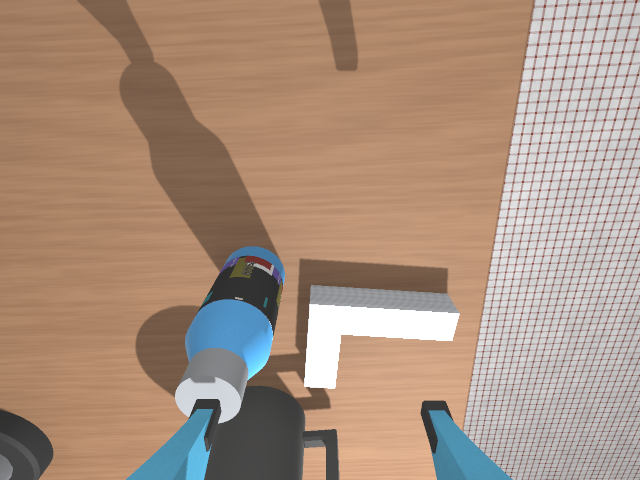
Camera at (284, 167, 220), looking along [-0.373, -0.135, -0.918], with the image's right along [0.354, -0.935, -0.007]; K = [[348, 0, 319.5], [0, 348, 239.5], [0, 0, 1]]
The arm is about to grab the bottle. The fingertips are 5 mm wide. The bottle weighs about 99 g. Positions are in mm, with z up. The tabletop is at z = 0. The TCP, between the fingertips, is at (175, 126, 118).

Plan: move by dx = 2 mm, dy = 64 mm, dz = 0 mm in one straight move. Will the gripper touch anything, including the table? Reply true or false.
false

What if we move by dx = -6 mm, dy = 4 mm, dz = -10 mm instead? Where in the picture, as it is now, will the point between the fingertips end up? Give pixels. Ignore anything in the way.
(307, 393)
